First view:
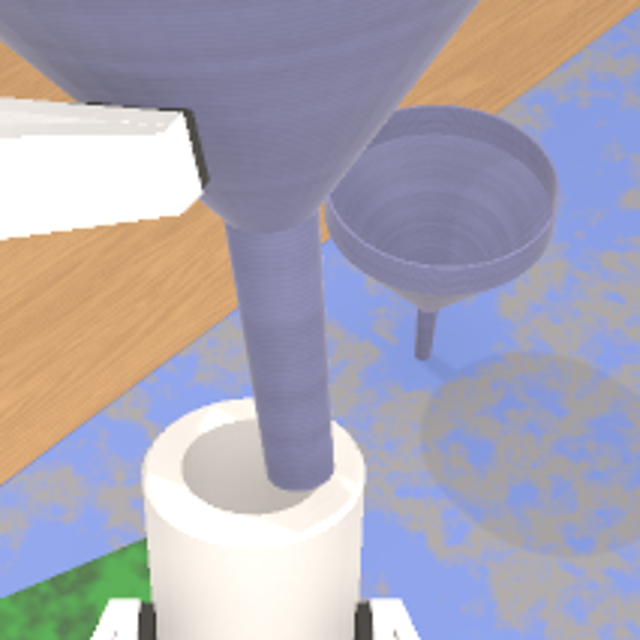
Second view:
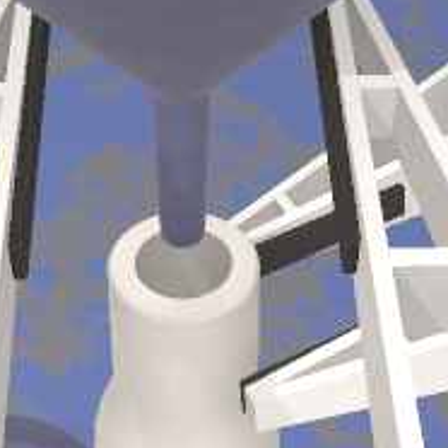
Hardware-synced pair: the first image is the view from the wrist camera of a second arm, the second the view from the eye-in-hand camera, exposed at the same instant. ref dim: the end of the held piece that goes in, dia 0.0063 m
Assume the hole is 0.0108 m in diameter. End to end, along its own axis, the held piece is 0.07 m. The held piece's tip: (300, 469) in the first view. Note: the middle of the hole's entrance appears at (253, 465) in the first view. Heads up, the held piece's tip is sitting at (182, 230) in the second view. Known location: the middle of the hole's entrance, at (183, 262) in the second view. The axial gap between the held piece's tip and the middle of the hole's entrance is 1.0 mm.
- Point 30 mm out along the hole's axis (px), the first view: (247, 105)
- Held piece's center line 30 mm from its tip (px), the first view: (257, 95)
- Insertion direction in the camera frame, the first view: [0.01, 0.73, 0.68]
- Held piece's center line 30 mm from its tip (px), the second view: (179, 22)
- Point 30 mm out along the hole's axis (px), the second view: (179, 34)
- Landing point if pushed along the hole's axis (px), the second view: (182, 237)
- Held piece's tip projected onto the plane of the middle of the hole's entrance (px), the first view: (300, 479)
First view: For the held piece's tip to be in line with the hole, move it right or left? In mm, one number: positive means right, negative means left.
-3.5
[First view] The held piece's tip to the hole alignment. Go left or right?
Left
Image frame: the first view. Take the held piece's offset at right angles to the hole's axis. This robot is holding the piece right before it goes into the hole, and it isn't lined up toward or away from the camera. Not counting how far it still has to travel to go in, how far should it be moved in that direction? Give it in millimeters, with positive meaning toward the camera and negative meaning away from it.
-1.6 mm
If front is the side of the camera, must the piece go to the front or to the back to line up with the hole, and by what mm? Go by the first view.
To the back, 1.6 mm.
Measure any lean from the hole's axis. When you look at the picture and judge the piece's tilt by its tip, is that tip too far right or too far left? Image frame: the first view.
The tip is too far right.
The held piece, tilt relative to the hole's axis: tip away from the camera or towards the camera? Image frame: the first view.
Towards
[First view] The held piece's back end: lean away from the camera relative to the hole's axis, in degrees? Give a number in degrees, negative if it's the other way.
2
